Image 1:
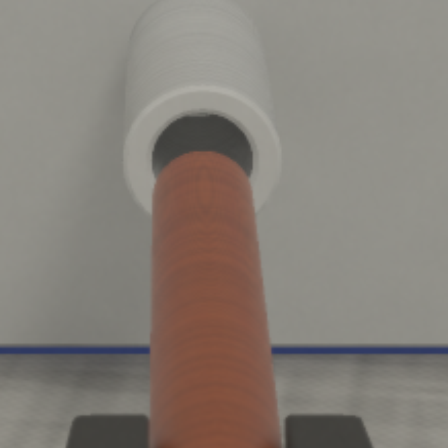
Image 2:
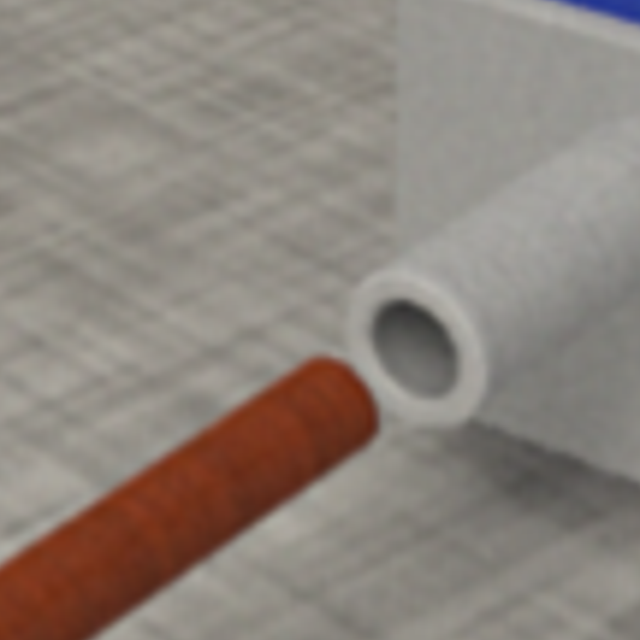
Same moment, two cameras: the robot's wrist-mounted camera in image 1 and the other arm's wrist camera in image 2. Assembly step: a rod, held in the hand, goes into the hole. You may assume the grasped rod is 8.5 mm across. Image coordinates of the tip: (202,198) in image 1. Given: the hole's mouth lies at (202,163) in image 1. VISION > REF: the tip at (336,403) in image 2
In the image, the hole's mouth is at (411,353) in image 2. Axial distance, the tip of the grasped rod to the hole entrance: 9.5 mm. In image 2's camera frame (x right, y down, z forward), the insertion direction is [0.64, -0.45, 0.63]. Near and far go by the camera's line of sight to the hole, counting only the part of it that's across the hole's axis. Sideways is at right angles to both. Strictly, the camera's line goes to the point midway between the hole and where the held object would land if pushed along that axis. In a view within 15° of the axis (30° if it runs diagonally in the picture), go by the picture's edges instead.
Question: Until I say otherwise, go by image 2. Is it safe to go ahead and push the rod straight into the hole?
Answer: Yes. It's lined up and straight, so guide it straight in.
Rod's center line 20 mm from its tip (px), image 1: (207,284)
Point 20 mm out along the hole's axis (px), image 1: (207,241)
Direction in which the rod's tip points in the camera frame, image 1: [0.00, -0.23, 0.97]
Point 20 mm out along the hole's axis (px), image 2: (253,462)
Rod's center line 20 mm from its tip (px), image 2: (170,517)
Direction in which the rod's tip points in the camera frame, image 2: [0.64, -0.45, 0.62]
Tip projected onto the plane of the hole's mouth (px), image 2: (409,353)
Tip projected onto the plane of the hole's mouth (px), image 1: (200,163)
